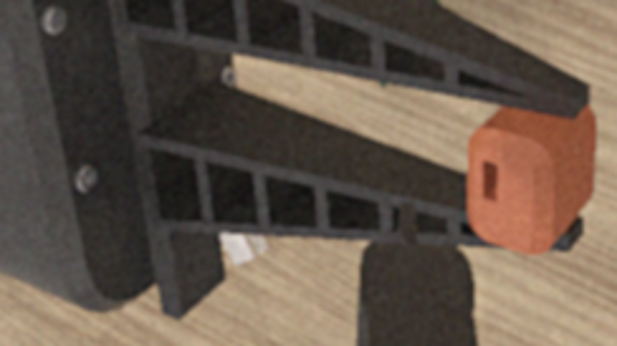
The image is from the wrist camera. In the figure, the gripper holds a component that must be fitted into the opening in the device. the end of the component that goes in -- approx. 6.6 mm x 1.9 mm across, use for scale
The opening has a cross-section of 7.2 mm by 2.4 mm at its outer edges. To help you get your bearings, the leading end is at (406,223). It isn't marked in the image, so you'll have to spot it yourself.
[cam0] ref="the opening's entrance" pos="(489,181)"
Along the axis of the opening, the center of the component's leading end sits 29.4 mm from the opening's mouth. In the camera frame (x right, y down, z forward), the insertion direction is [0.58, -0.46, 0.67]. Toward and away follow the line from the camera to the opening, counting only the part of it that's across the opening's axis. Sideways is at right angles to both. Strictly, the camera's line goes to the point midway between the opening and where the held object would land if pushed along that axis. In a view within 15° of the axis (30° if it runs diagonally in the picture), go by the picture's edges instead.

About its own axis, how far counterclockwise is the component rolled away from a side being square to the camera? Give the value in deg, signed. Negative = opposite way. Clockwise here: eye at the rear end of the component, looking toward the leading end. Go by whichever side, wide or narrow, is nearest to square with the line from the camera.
-7

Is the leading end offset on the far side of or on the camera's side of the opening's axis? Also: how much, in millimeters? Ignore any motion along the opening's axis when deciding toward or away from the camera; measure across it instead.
Camera's side, 11 mm

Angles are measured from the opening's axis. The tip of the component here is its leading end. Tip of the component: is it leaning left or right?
Left.

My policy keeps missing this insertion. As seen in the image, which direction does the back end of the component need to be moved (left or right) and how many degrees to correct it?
Left, 21 degrees

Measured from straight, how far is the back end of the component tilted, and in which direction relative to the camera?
27°, toward the camera

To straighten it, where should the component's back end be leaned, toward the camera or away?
It should be leaned away from the camera.

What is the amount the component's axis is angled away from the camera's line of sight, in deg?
28°

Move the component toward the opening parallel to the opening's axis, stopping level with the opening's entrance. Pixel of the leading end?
(508,123)

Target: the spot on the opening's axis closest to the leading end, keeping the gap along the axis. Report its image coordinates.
(389,284)

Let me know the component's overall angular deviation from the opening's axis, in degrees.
34°
